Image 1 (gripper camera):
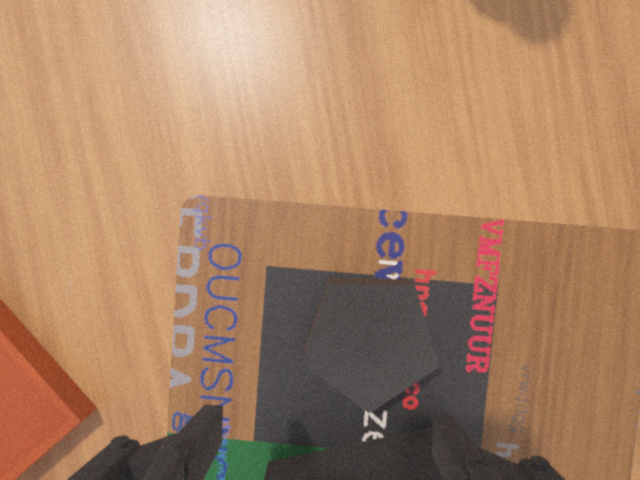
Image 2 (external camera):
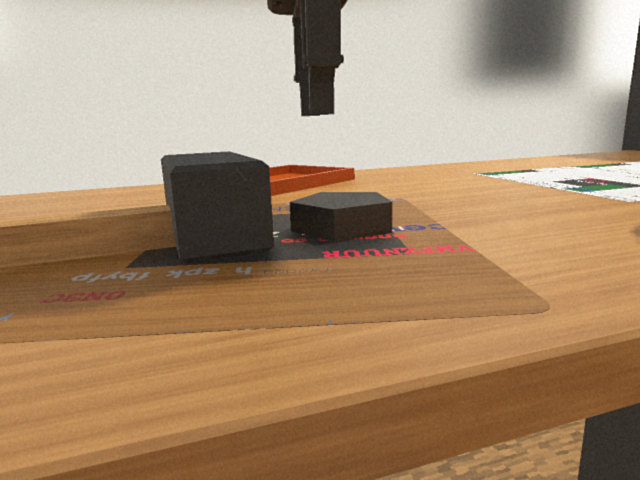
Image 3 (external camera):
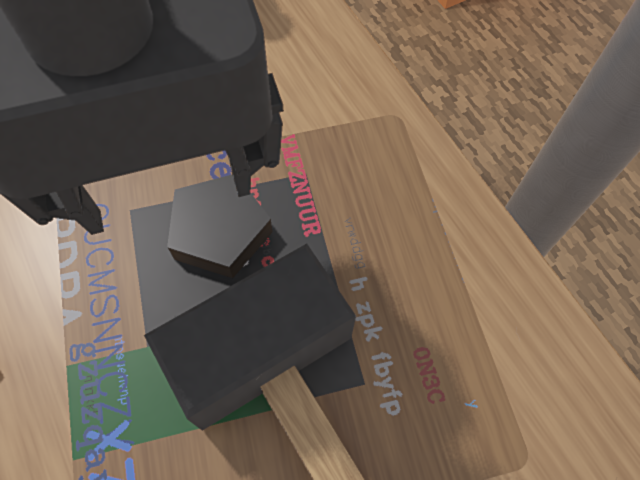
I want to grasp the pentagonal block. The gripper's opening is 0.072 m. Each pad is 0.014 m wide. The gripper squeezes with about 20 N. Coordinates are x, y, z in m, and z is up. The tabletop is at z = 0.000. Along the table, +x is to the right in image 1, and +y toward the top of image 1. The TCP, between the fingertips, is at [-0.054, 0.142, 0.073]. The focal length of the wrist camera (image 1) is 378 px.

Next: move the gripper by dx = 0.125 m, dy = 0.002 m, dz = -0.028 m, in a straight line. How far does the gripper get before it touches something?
All the way

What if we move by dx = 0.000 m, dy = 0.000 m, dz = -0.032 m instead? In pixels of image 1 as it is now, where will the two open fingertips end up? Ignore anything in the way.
[244, 385] and [412, 392]

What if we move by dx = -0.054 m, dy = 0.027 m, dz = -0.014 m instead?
[92, 333] and [279, 341]

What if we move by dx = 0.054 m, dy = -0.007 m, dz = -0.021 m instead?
[372, 416] and [557, 425]

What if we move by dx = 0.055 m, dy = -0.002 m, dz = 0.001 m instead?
[383, 433] and [600, 443]

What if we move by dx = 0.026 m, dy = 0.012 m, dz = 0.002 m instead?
[295, 394] and [513, 404]

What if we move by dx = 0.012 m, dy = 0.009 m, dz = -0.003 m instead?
[258, 395] and [465, 404]
